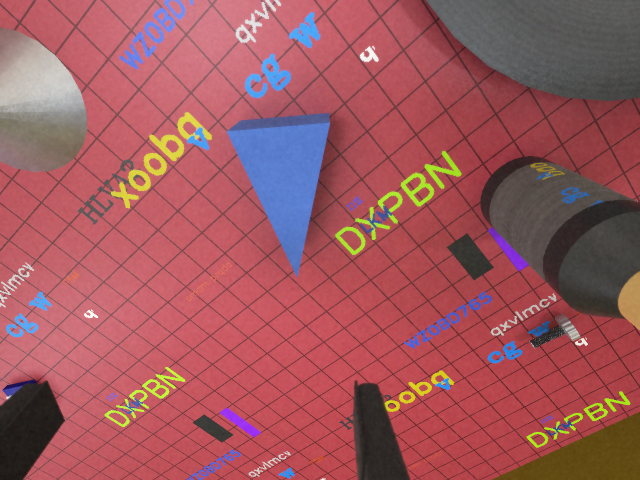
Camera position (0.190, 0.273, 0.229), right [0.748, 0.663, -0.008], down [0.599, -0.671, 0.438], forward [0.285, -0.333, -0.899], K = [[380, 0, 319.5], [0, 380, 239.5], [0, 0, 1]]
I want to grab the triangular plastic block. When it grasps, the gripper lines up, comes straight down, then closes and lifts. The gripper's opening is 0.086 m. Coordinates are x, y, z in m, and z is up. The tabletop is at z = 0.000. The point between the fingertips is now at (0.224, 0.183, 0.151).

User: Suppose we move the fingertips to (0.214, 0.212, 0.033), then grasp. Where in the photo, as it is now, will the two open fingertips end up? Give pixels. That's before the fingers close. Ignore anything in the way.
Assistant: (201, 183) and (361, 182)

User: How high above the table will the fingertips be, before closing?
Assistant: 0.033 m

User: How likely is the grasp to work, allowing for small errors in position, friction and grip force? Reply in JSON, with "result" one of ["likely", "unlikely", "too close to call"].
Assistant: {"result": "too close to call"}

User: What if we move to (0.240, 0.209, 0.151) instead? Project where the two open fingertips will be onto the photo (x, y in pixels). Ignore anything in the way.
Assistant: (153, 379) and (461, 379)

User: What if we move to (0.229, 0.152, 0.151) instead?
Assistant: (29, 458) and (297, 459)

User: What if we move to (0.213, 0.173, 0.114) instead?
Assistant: (80, 320) and (306, 320)
